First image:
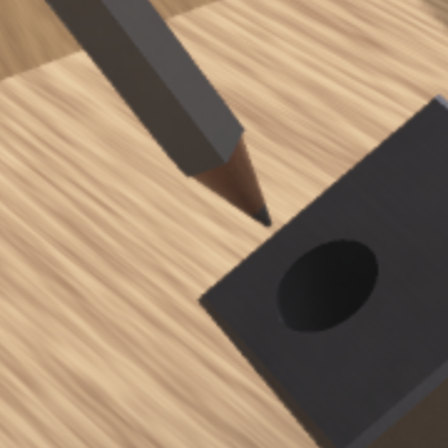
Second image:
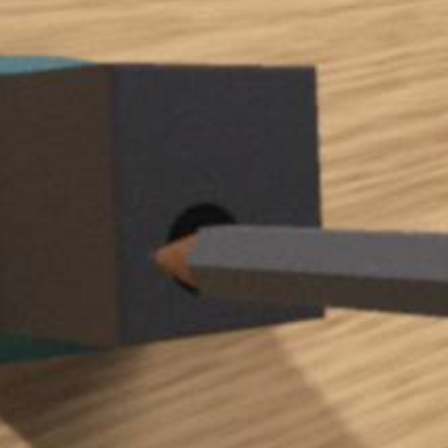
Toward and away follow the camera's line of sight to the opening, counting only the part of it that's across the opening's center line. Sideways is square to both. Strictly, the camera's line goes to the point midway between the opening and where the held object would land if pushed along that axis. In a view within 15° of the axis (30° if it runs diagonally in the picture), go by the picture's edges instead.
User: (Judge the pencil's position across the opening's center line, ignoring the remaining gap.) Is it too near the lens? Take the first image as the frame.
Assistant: No

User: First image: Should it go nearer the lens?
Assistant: Yes

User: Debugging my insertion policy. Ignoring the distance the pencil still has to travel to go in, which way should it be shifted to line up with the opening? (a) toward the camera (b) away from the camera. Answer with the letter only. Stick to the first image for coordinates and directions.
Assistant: a

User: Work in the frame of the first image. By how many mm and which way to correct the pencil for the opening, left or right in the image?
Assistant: 1 mm right

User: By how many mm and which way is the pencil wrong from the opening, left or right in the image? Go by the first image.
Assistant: 1 mm left

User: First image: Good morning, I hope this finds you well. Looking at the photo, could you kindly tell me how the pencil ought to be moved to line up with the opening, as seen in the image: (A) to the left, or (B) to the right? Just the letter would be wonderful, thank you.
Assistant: B
